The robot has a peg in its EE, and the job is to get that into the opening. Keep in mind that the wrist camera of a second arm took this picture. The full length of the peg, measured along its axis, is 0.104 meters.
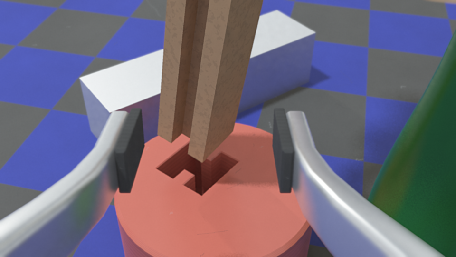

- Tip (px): (195, 134)
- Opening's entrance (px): (197, 164)
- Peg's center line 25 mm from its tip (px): (203, 82)
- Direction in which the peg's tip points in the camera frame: [-0.15, 0.68, 0.71]
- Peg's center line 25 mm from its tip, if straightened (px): (193, 76)
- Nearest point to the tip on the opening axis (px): (196, 139)
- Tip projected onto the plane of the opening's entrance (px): (196, 159)

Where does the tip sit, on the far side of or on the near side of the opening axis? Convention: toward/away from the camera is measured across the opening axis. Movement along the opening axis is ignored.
Far side

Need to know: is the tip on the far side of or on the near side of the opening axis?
Far side

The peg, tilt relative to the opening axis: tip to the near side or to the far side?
Far side

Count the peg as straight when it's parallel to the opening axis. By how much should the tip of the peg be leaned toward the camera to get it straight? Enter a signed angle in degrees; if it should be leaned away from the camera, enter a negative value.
7°

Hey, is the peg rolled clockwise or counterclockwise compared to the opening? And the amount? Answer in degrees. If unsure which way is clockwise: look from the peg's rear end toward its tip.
4° counterclockwise

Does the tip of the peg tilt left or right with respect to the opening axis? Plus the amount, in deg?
7° left

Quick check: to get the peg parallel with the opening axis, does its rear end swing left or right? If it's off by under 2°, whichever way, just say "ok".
Left
